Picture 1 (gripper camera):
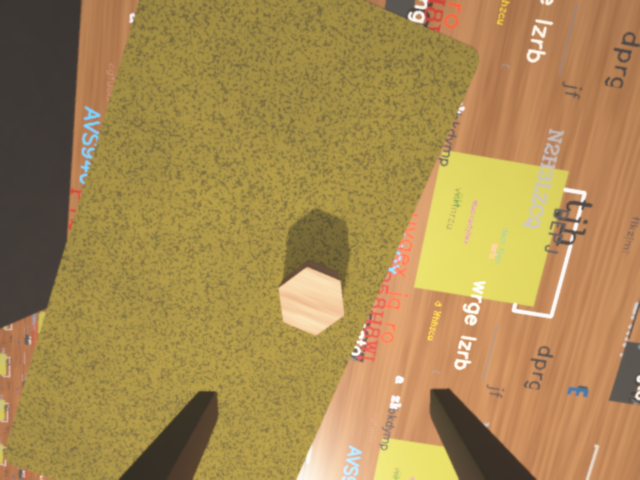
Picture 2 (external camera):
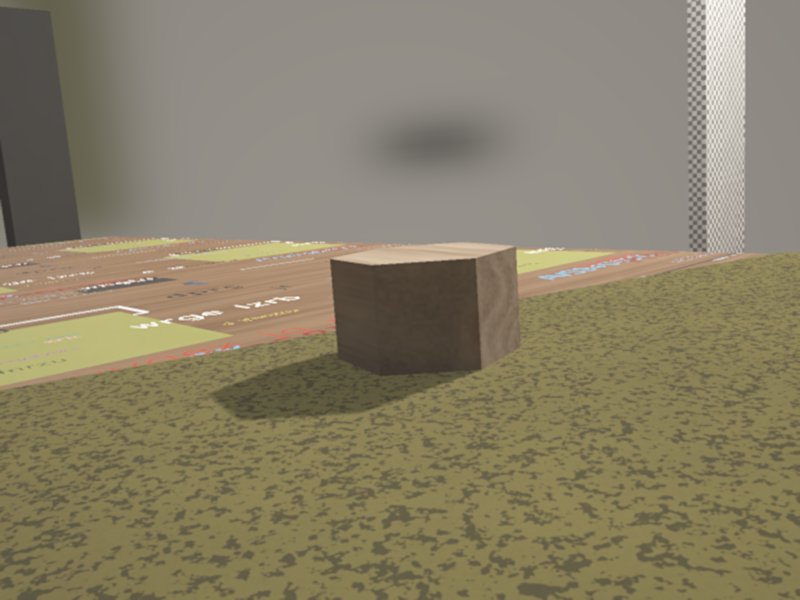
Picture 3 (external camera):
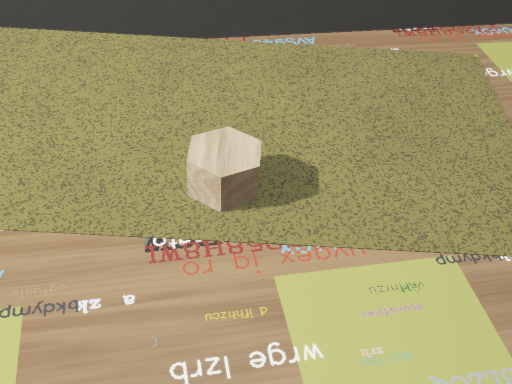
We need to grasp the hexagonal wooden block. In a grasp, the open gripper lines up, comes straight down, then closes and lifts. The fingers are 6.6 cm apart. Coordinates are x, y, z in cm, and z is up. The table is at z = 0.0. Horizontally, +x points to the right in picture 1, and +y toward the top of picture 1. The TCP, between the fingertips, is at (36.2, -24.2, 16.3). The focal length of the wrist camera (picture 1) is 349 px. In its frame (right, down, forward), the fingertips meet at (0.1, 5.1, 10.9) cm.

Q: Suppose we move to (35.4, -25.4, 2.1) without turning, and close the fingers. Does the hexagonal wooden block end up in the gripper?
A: Yes

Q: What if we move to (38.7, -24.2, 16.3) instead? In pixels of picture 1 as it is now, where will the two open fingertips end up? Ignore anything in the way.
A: (300, 403) and (512, 401)

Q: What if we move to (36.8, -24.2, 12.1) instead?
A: (262, 344) and (415, 342)

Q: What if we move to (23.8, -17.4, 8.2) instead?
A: (19, 186) and (147, 184)

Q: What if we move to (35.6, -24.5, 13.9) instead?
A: (221, 371) and (394, 369)

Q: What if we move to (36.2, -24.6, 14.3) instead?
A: (234, 382) and (412, 380)

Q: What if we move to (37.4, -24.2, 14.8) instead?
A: (265, 378) and (452, 376)

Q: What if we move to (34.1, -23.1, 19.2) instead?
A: (85, 434) and (378, 431)
